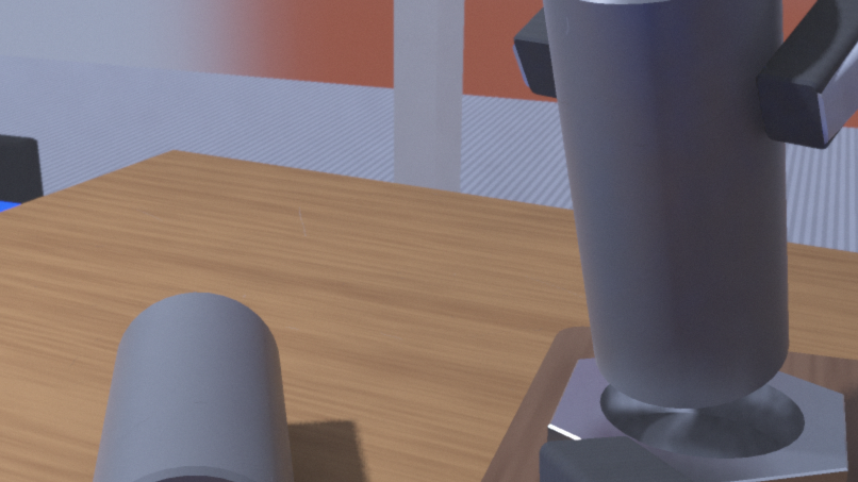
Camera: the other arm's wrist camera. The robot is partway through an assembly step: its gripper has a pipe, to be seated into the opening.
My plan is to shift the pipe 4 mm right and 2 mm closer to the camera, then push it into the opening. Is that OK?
No. Swing the pipe's tail end 8° right and 17° farther from the camera, pivoting on its tip. Then make that move, and push it straight in.
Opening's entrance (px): (700, 408)
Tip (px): (689, 343)
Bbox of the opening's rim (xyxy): [600, 366, 803, 458]
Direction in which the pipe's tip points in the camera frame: [0.18, 0.79, 0.59]
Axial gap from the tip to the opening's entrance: 13 mm
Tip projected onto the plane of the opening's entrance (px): (683, 403)
